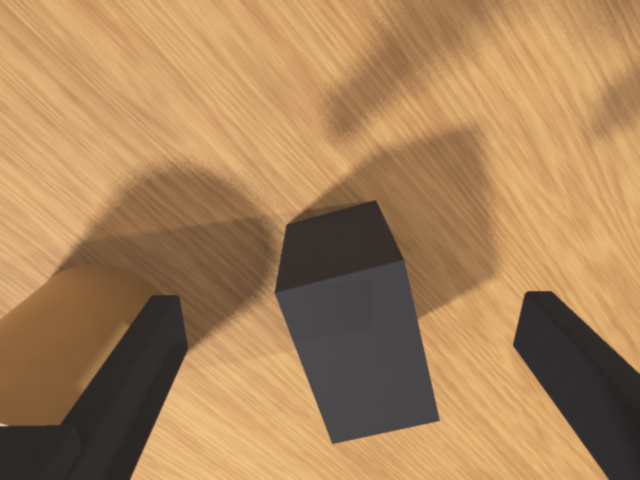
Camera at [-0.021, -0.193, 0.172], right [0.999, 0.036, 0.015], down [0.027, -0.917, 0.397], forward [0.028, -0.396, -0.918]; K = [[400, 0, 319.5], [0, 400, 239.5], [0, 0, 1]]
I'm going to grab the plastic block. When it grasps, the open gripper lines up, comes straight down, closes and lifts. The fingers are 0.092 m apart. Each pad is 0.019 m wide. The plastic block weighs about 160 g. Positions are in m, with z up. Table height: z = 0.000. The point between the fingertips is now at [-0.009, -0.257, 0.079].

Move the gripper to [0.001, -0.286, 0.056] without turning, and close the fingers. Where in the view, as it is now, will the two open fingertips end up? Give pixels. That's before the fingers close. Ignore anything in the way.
[239, 351] and [494, 348]

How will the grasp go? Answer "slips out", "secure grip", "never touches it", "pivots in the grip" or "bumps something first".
secure grip

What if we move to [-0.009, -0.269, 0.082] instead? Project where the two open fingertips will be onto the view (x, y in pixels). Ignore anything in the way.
[185, 362] and [513, 358]
